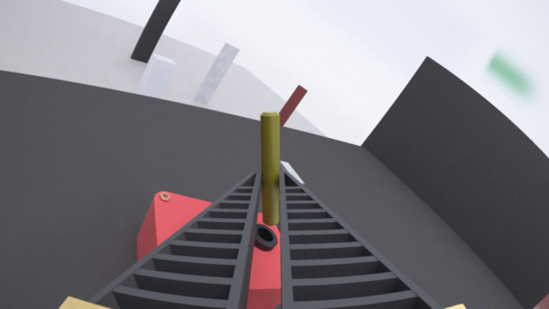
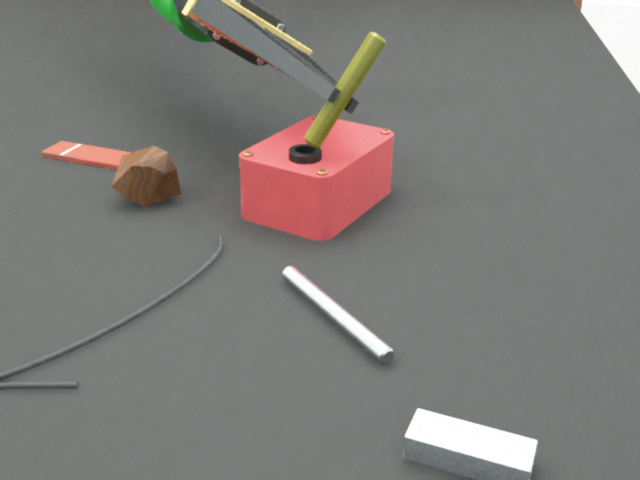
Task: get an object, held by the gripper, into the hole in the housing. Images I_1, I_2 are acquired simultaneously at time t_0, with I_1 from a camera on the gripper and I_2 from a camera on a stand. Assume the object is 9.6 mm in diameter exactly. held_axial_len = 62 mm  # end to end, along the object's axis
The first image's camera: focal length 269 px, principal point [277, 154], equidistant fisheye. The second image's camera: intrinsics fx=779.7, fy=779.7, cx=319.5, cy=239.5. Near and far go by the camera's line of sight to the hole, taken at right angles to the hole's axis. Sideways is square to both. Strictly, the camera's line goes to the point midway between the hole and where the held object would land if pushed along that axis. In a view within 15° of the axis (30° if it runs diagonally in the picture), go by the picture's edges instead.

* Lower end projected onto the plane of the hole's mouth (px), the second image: [310, 153]
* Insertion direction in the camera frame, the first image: [-0.55, 0.77, 0.33]
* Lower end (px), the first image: [270, 223]
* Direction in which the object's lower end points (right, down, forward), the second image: [-0.53, 0.82, 0.21]
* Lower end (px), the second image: [310, 144]
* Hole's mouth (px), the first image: [265, 234]
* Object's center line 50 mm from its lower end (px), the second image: [365, 58]
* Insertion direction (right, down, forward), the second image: [-0.01, 0.88, 0.47]
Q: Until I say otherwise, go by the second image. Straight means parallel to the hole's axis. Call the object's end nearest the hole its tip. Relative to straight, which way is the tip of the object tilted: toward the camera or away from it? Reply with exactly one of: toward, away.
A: toward
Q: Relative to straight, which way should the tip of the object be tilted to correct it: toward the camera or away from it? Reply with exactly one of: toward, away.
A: away
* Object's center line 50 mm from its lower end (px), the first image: [270, 136]
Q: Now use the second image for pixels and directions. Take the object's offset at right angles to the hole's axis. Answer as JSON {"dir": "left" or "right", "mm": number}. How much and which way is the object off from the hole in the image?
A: {"dir": "right", "mm": 3}
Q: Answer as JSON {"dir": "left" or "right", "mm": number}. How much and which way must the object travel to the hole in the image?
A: {"dir": "left", "mm": 3}
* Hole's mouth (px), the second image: [305, 149]
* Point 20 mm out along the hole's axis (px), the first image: [285, 210]
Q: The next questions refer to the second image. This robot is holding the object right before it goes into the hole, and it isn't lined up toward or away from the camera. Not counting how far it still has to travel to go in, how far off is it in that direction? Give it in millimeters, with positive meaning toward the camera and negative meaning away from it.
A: +5 mm
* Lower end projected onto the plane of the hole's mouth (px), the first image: [266, 228]
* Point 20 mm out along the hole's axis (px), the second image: [305, 111]
